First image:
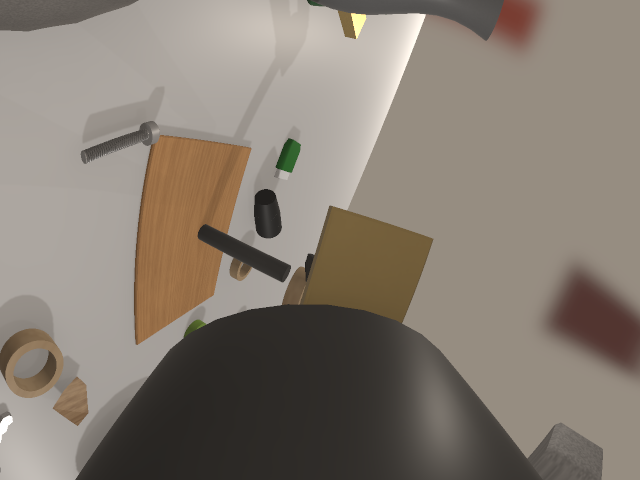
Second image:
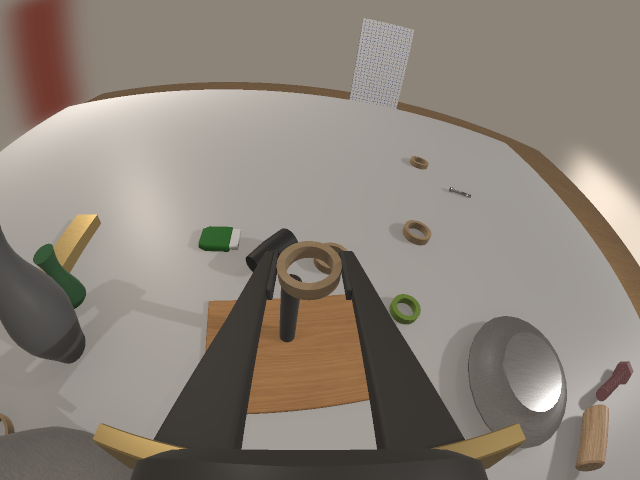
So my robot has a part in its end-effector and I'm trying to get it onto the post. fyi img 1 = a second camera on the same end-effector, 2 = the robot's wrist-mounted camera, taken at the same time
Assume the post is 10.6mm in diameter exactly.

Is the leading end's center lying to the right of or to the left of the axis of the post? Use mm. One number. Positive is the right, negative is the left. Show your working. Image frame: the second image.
Leading end at (309, 274), post at (291, 282)
Gap along the axis ≈ 6.7 mm
Pushed straight on, it lands at (307, 283)
Its miss has a component of 16.2 px to the right
Scale that way ≈ 1.99 px/mm
Offset = 16.2 / 1.99 = 8.1 mm
So: +8.1

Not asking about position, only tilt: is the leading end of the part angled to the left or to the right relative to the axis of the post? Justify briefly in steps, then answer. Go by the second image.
Leading end at (309, 274)
10 mm back along its center line: (309, 260)
If it were straight, that would be at (311, 261)
The difference has a component of 2.2 px to the left
At about 2.18 px/mm, that's 2.2 / 2.18 = 1.0 mm
Its rear end leans asin(1.0 / 10) = 6° that way, so its leading end points to the right
So: Right
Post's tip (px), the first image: (286, 273)
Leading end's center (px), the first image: (292, 292)
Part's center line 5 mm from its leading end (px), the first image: (300, 295)
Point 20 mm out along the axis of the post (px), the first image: (319, 289)
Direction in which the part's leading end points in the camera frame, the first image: [-0.93, -0.31, 0.21]
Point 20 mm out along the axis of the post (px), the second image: (294, 255)
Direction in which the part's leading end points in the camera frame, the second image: [0.00, 0.71, 0.71]
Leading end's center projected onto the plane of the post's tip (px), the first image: (281, 286)

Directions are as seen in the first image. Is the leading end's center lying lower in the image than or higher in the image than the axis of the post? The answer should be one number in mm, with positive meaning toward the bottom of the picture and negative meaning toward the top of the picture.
+7.6
